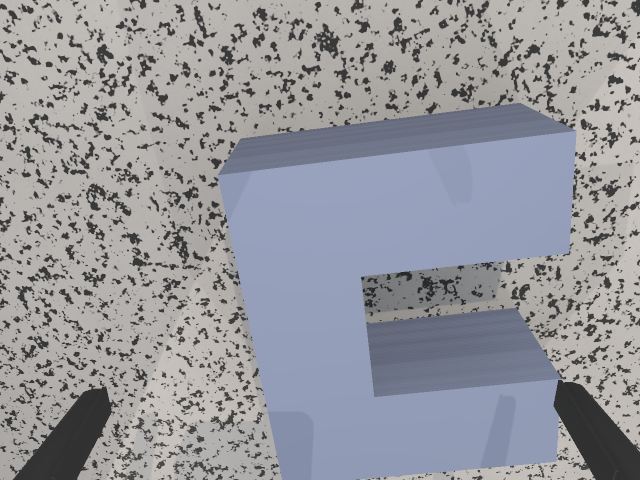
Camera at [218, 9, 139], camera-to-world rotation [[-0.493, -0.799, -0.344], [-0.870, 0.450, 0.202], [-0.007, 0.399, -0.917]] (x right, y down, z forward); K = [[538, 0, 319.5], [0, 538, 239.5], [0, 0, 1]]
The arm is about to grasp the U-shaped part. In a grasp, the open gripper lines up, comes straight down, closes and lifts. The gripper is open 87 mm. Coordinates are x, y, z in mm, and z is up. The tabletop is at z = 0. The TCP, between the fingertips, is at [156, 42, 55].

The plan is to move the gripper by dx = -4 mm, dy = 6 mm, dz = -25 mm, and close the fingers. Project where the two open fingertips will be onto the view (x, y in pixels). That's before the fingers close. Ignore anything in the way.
[135, 352] and [494, 346]

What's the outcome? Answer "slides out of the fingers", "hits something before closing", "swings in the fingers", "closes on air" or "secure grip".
secure grip
